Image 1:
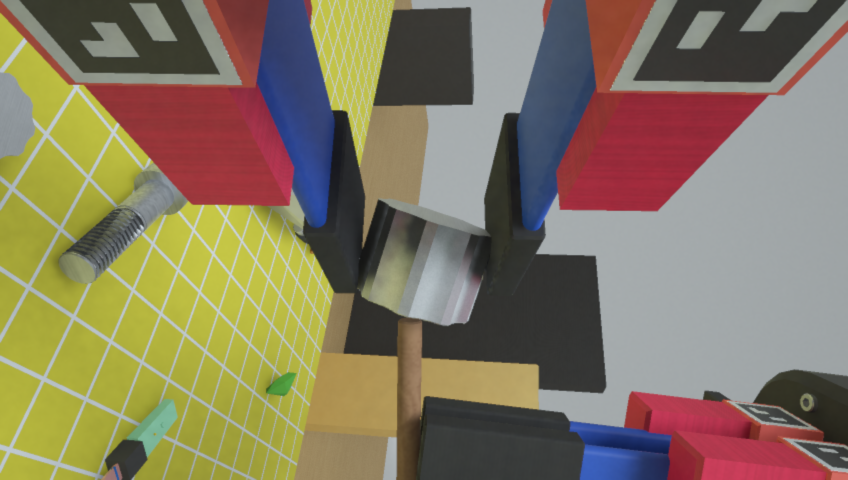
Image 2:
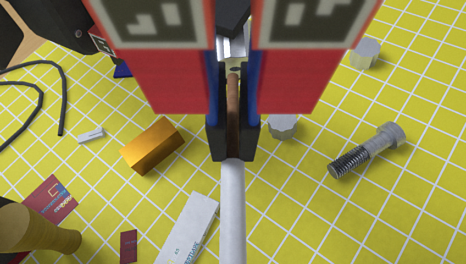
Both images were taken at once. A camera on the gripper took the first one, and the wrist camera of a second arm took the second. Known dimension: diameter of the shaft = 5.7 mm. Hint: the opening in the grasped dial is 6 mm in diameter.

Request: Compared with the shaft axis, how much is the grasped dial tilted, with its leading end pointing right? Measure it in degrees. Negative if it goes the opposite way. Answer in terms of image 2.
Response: +4
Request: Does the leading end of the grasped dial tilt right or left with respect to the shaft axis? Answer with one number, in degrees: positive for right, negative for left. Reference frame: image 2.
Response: +4
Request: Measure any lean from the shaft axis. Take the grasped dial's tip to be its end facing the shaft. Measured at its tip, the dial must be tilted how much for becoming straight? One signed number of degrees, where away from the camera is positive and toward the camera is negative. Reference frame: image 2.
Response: -17°
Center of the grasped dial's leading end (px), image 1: (410, 300)
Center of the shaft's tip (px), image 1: (410, 319)
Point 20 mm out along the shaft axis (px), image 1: (411, 235)
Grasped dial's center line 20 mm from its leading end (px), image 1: (436, 221)
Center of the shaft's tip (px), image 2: (232, 75)
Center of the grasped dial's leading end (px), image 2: (235, 69)
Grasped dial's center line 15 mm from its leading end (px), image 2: (233, 42)
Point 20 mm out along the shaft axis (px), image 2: (232, 46)
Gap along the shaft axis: 4.4 mm
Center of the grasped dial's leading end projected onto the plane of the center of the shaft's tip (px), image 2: (235, 75)
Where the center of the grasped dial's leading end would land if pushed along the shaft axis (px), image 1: (410, 318)
